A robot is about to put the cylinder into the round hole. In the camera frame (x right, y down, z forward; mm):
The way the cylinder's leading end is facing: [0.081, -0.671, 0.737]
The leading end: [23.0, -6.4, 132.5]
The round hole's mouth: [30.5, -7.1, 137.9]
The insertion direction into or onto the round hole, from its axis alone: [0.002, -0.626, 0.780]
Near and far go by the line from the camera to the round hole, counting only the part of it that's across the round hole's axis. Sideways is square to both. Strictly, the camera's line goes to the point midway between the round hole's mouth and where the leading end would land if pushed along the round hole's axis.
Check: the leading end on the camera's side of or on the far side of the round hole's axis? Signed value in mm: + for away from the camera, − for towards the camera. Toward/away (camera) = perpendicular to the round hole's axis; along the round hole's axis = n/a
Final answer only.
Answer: -5.0
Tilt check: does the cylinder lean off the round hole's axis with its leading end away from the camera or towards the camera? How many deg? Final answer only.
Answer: towards, 2°
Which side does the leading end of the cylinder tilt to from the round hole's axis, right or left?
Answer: right
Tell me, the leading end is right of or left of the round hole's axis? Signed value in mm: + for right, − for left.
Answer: -6.2
